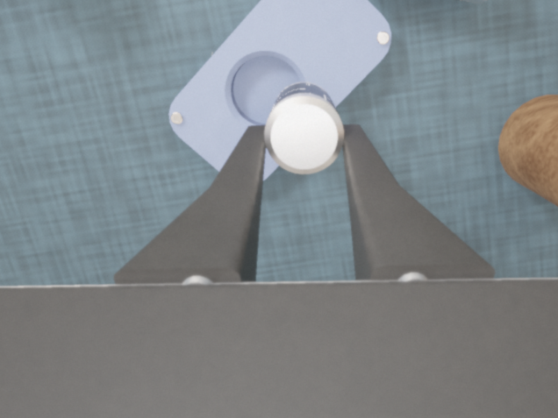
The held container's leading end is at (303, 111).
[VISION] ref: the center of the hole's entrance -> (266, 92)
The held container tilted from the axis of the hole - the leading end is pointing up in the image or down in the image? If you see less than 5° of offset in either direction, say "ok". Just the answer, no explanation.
ok
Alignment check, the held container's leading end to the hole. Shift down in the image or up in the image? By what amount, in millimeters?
6.1 mm up
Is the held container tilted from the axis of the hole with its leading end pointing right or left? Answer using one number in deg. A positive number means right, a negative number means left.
-1.0
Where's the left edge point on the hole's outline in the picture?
(230, 92)
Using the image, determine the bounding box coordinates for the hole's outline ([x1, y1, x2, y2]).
[230, 56, 301, 127]
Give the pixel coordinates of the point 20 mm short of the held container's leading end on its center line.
(303, 120)
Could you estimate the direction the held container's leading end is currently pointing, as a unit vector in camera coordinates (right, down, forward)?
[-0.02, -0.25, 0.97]
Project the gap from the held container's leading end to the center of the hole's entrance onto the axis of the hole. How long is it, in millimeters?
Unclear from nearly end-on: about 0 to 15 mm. A side view would help.
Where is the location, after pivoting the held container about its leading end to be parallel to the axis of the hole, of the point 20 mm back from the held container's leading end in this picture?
(302, 121)
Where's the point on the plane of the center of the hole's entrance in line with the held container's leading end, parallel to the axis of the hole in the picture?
(304, 108)
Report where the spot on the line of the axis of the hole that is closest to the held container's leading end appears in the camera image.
(264, 94)
